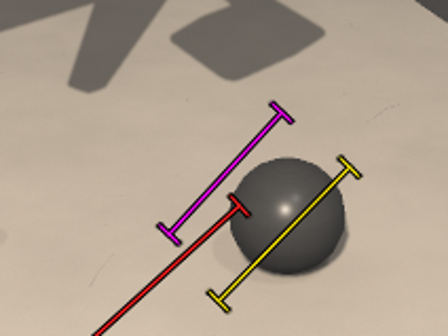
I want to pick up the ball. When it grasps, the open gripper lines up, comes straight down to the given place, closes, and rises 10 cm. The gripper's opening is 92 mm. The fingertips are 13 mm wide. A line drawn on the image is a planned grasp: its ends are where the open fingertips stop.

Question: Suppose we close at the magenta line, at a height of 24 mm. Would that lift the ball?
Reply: No.
